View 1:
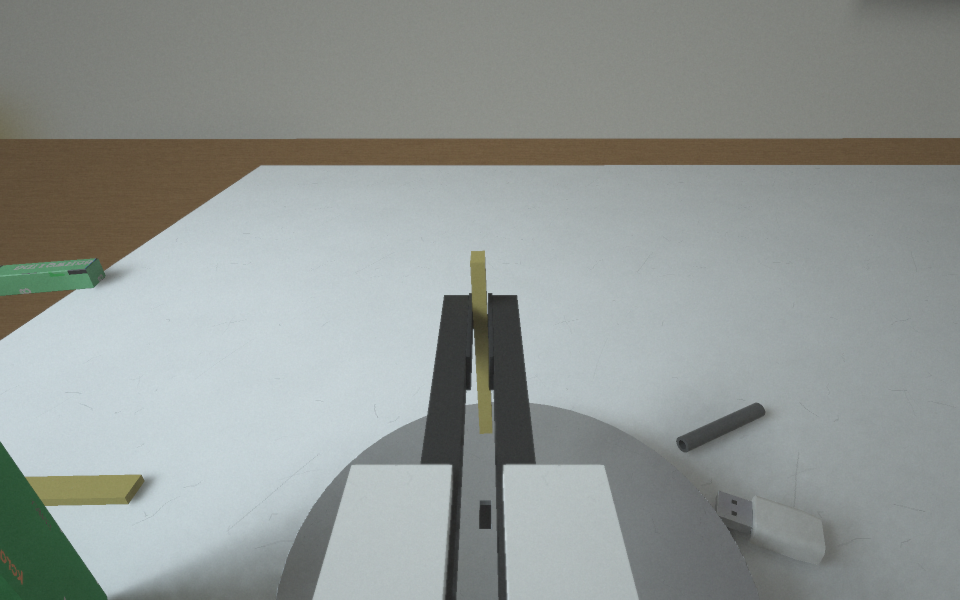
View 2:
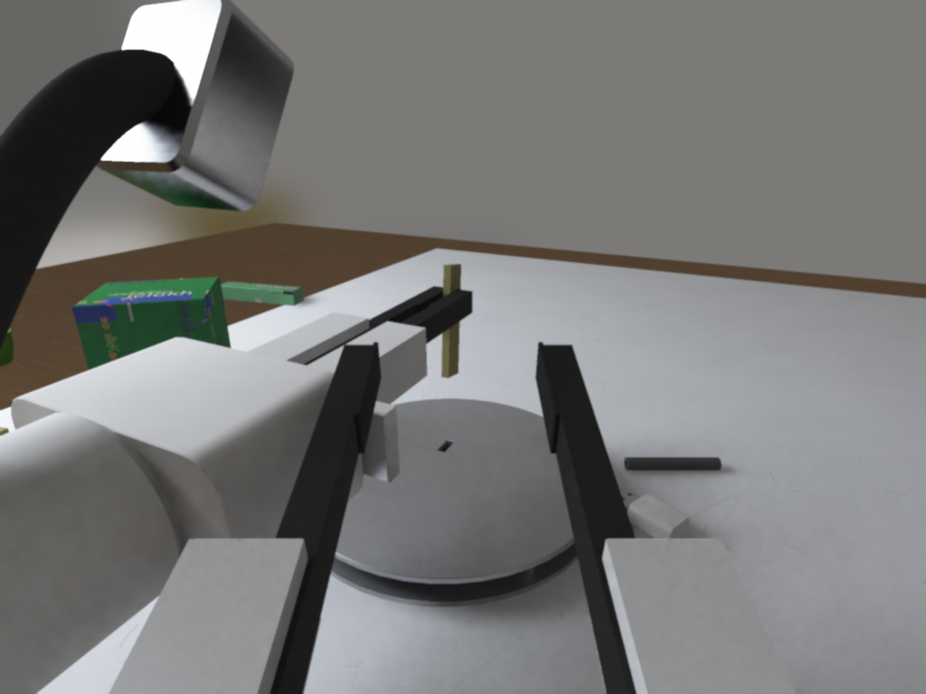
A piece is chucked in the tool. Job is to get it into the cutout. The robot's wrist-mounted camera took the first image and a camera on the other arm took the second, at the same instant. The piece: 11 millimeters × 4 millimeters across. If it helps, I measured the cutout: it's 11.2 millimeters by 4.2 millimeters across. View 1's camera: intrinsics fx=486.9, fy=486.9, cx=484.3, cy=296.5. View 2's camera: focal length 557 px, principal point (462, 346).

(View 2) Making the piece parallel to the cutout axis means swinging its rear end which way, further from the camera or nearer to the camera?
nearer
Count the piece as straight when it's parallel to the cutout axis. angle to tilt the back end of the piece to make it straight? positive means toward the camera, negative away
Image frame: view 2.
+8°
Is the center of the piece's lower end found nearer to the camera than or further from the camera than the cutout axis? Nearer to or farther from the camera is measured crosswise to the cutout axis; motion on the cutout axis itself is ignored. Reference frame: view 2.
further
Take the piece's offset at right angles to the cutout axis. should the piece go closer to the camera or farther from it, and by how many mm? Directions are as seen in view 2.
closer to the camera, 4.2 mm
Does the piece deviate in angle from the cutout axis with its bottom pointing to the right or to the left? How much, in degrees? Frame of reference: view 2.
left, 2 deg
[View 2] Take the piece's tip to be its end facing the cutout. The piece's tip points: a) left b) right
a
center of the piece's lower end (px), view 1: (486, 422)
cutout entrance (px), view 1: (485, 514)
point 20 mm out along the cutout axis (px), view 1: (485, 475)
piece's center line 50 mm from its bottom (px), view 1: (478, 275)
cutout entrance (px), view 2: (445, 445)
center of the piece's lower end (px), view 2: (450, 375)
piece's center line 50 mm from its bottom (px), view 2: (452, 276)
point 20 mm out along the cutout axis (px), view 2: (445, 412)
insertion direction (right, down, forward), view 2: [0.00, 0.93, 0.36]
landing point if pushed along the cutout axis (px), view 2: (450, 441)
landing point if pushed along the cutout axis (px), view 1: (485, 502)
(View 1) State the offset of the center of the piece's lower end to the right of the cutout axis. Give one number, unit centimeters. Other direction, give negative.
+0.01
